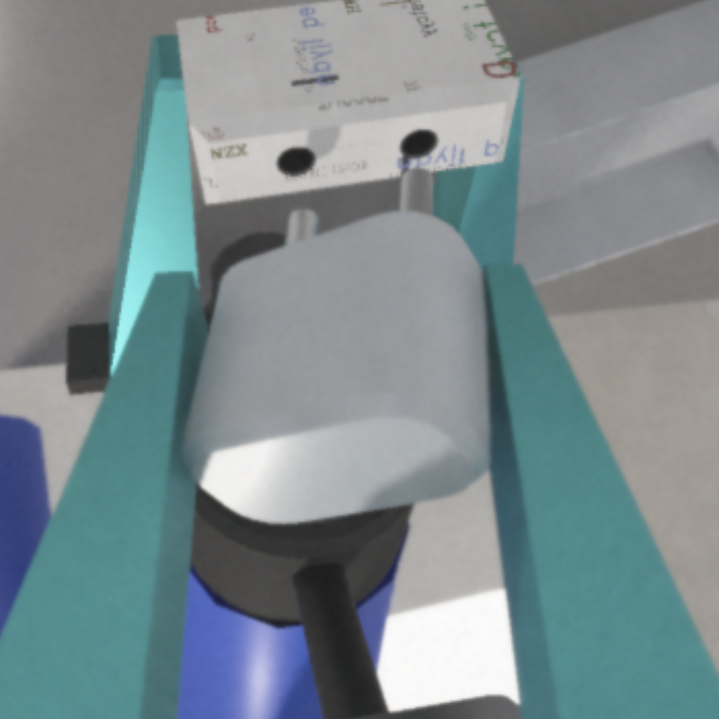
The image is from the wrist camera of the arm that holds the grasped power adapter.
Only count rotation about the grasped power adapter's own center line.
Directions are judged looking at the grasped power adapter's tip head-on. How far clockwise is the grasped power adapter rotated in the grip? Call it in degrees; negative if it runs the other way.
28

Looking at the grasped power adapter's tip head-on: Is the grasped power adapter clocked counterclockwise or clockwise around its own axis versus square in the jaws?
clockwise
